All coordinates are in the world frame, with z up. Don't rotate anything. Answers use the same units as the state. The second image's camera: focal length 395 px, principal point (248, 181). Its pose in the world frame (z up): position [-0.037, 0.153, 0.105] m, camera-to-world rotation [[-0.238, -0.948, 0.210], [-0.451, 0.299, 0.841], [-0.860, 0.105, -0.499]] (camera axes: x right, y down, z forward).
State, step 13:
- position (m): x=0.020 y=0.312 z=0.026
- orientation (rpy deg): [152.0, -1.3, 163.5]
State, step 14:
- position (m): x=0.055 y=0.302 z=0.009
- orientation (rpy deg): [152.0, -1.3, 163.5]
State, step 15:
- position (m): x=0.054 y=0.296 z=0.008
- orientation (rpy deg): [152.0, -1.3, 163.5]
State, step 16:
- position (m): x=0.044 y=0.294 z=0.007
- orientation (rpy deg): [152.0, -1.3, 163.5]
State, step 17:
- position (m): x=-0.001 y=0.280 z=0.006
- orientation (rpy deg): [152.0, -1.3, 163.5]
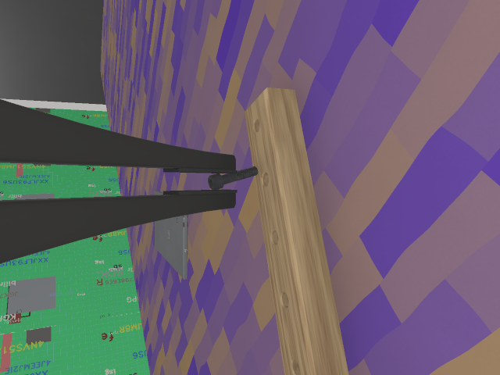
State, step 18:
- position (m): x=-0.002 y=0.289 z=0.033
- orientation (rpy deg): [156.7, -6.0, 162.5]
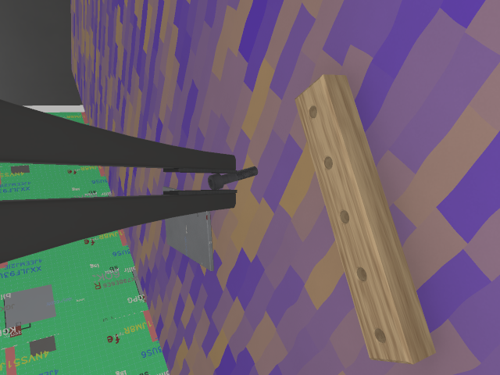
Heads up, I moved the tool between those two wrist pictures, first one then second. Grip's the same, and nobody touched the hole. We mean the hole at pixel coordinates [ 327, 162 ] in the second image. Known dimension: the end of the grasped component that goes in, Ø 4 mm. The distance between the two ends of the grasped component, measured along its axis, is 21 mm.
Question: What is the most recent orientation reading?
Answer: [156.7, -6.0, 162.5]
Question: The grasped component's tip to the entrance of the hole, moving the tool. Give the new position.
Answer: x=-0.005 y=0.277 z=0.005
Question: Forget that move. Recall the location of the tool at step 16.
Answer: x=0.044 y=0.294 z=0.007
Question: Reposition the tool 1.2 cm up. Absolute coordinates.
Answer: x=-0.002 y=0.289 z=0.045
